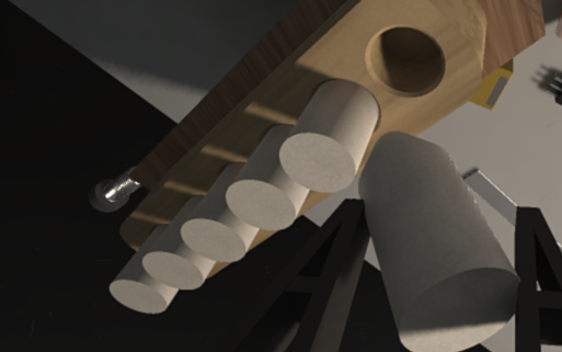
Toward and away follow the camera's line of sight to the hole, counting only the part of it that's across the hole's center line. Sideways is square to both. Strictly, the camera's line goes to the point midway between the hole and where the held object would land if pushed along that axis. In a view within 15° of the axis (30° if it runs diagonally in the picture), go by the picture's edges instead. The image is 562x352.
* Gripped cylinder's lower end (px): (393, 147)
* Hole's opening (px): (405, 63)
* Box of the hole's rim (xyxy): [369, 28, 441, 94]
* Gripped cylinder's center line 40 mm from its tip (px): (453, 290)
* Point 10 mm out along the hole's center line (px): (398, 80)
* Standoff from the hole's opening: 34.3 mm
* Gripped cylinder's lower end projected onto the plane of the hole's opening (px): (417, 73)
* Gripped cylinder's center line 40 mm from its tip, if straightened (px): (342, 304)

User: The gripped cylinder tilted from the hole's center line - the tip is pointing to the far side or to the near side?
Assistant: Far side

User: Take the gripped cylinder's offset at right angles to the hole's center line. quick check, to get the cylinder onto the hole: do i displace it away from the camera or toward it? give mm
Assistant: toward the camera, 1.8 mm

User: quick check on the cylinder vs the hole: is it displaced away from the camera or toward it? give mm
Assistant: away from the camera, 1.8 mm

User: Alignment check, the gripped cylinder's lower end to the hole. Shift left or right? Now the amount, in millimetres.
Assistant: Left, 4.1 mm

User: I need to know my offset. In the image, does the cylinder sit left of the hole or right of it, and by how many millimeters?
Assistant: Right of it, 4.1 mm

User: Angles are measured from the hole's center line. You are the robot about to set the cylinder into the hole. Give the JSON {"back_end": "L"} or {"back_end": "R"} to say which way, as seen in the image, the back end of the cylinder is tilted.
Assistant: {"back_end": "R"}

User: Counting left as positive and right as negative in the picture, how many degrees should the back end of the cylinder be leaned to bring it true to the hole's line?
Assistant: 23°
